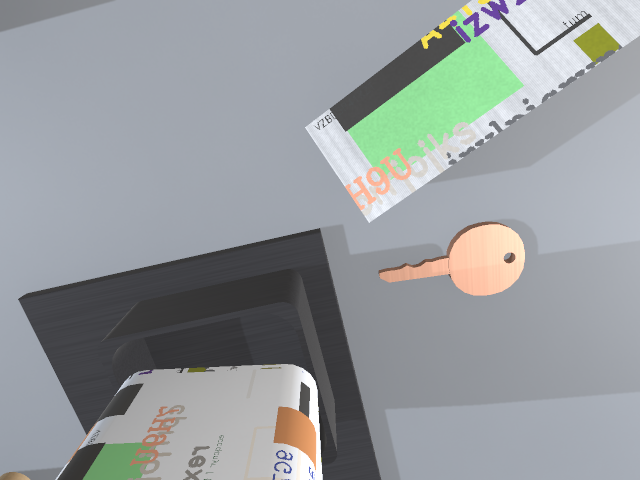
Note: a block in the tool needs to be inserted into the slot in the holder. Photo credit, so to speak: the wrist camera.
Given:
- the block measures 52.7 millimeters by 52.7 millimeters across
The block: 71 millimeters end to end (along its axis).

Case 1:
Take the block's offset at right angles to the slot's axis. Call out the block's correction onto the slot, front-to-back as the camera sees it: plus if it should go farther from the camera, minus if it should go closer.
-3.9 mm

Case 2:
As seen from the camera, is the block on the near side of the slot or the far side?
far

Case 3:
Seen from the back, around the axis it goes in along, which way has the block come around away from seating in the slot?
Clockwise

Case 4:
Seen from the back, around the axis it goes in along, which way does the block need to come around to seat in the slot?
Counterclockwise

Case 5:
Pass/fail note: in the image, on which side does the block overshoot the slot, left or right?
Right

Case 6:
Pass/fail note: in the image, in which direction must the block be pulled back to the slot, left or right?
Left

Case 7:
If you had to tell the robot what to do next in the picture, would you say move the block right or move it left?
I'd say move it left.
